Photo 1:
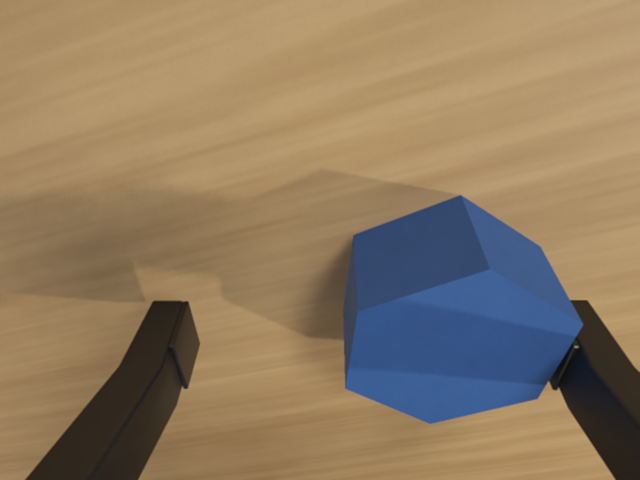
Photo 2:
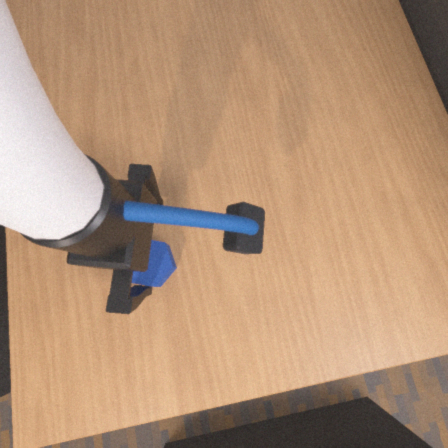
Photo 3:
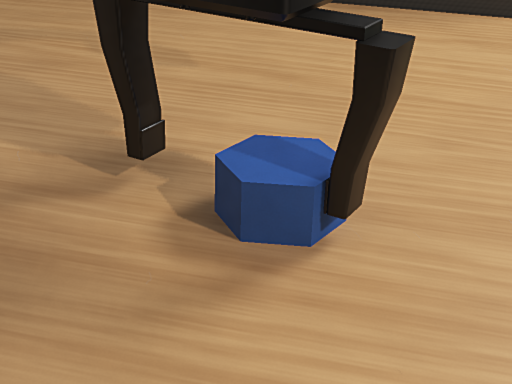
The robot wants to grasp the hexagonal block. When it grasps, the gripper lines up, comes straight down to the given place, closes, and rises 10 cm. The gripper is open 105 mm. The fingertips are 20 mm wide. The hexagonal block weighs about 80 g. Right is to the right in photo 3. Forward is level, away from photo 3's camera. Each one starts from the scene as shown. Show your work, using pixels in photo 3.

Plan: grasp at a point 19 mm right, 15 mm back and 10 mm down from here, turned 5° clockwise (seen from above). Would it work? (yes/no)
Open fingertips: (195, 182) and (370, 245)
Their height above the table: 5 mm
Way in: clear.
The fingers overlap it by 26 mm from their tips.
Width at the pads: 56 mm
Once gripped, the pads press on it head-on.
Weight: about 80 g
Center of mass: (281, 187), 5 mm horizontally from the middle of where it's gripped
The pads can hold that.
Answer: yes

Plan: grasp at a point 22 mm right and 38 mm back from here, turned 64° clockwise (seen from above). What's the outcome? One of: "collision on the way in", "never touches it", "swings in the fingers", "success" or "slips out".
Open fingertips: (276, 277) and (291, 169)
Their height above the table: 15 mm
Way in: a finger hits the hexagonal block at (311, 142).
Answer: collision on the way in

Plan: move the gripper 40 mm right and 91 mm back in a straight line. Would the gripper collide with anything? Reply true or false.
Path of the gripper's tip: (238, 178) to (334, 278)
Height above the table: 16 mm to 16 mm
Nothing is in the way.
Answer: false

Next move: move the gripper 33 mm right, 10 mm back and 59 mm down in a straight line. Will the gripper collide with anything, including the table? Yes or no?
Path of the gripper's tip: (238, 178) to (299, 290)
Height above the table: 16 mm to -44 mm
After 19 mm, a finger hits the table at (360, 231).
Answer: Yes

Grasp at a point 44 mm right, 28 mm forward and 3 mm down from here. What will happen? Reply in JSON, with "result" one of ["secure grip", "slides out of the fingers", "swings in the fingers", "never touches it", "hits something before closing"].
Open fingertips: (238, 141) and (414, 187)
Their height above the table: 13 mm
Way in: clear.
Between the pads: nothing. They close 1 mm to the side of it.
Answer: {"result": "never touches it"}

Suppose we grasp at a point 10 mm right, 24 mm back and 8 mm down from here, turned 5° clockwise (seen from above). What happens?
Open fingertips: (176, 184) and (353, 250)
Their height above the table: 8 mm
Way in: clear.
The fingers overlap it by 24 mm from their tips.
Width at the pads: 56 mm
Once gripped, the pads press on it head-on.
Weight: about 80 g
Center of mass: (281, 187), 18 mm horizontally from the middle of where it's gripped
The pads can hold that.
Answer: It's held firmly, and lifts cleanly.
